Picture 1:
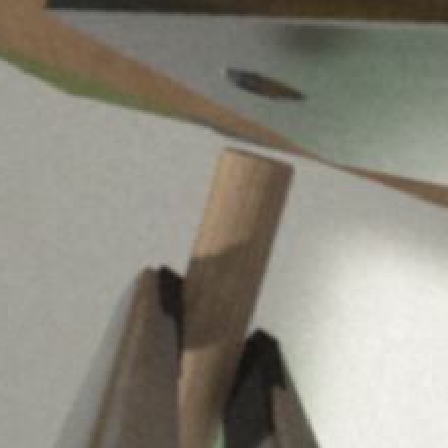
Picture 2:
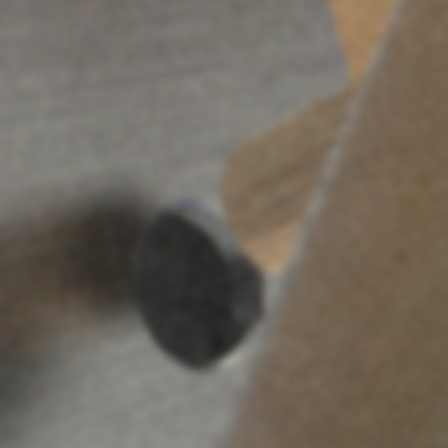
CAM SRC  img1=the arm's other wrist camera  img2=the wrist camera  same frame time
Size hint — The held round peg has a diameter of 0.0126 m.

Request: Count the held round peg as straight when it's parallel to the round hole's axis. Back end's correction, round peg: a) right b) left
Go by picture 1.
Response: b
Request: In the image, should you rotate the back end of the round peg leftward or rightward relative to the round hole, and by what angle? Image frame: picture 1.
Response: Leftward, 3.0°
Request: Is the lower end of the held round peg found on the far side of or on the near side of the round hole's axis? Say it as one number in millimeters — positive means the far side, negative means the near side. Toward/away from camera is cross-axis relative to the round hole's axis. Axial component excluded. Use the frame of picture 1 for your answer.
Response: 3.7
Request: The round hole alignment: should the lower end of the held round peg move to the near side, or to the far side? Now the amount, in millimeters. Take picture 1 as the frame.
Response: Near side, 3.7 mm
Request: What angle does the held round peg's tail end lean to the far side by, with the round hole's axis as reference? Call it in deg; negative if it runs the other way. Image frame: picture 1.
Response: 5.4
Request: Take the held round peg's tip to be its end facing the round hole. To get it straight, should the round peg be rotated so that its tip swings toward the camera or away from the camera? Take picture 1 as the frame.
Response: Away from the camera
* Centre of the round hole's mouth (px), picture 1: (266, 87)
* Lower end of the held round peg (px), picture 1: (259, 155)
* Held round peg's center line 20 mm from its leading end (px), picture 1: (225, 273)
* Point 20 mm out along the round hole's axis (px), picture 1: (224, 207)
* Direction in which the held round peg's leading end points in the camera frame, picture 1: [0.27, -0.96, -0.07]
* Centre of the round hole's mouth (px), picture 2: (201, 283)
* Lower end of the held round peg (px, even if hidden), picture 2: (270, 207)
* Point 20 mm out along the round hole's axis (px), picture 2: (356, 234)
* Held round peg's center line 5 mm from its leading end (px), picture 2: (308, 188)
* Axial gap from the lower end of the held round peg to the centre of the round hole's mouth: 10.0 mm
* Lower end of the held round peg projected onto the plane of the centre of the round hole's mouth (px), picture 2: (195, 233)
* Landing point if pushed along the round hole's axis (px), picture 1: (279, 97)
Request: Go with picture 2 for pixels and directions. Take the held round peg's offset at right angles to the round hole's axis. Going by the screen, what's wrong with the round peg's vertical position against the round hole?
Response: It's high
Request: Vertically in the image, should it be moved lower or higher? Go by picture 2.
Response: Lower
